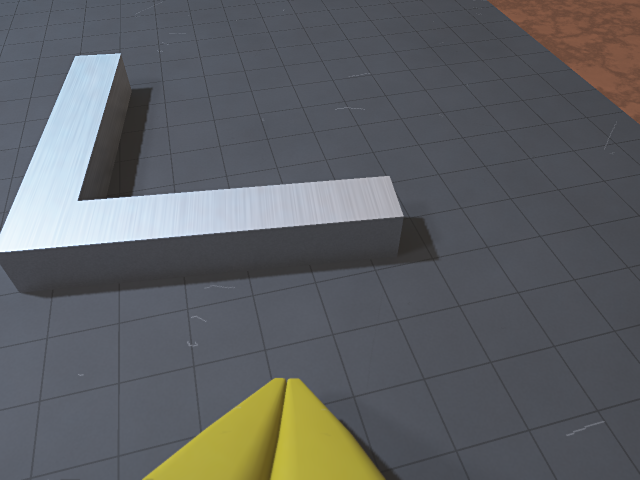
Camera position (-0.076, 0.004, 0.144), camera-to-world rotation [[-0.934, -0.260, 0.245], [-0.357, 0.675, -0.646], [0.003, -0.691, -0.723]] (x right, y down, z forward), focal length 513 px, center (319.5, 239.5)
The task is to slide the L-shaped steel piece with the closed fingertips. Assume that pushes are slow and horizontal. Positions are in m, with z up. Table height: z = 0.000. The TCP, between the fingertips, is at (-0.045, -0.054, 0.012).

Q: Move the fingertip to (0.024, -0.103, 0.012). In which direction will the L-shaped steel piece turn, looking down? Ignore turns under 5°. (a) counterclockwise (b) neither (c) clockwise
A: b
